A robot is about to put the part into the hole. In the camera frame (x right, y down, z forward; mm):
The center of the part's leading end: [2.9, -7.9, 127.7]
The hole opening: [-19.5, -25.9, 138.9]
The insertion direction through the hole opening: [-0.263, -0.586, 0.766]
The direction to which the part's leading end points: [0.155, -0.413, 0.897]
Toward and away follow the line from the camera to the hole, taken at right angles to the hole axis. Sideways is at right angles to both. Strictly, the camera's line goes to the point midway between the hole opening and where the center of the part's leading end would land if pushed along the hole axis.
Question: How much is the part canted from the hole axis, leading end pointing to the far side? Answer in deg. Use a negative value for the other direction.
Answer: +21

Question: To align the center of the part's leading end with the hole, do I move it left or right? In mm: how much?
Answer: left, 13.2 mm

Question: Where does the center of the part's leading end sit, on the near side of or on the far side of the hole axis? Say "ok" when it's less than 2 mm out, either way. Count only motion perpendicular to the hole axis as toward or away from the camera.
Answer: far side

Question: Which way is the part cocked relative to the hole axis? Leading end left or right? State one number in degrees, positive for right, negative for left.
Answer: +18
